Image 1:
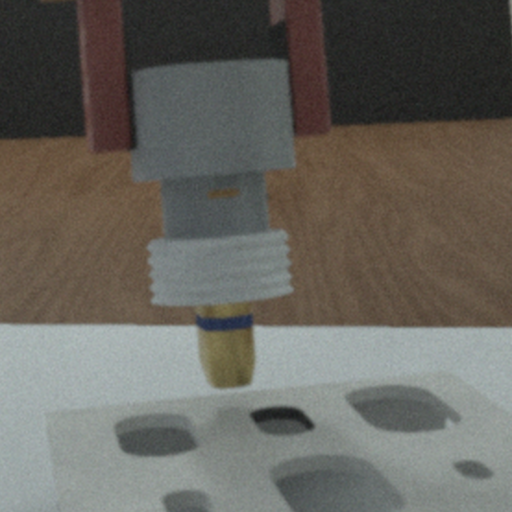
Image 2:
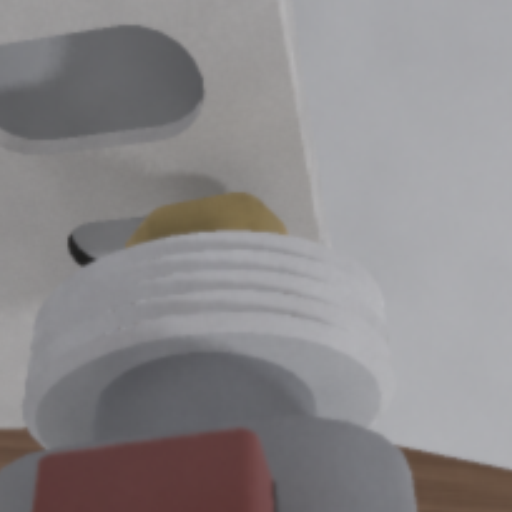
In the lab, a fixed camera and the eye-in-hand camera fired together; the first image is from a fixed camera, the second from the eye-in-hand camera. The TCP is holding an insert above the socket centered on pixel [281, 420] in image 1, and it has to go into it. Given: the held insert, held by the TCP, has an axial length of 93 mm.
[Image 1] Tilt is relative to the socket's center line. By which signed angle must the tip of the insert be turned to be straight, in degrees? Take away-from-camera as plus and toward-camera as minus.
+6°

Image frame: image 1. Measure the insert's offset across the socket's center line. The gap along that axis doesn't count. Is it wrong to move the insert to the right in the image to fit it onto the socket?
No

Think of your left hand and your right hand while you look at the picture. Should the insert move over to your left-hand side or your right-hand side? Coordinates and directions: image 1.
It should move over to the right-hand side.

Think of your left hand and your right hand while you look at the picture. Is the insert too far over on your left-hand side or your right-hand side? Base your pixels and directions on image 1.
It's too far over on the left-hand side.

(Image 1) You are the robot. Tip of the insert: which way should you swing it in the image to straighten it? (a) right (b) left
b

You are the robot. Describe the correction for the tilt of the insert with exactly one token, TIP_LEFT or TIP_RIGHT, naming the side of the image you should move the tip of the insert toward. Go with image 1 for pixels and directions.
TIP_LEFT

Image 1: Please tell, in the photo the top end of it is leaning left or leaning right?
left

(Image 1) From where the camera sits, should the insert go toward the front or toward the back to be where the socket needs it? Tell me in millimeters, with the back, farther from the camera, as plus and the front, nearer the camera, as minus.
-14.7 mm

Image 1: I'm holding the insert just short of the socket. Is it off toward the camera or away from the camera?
It's off away from the camera.
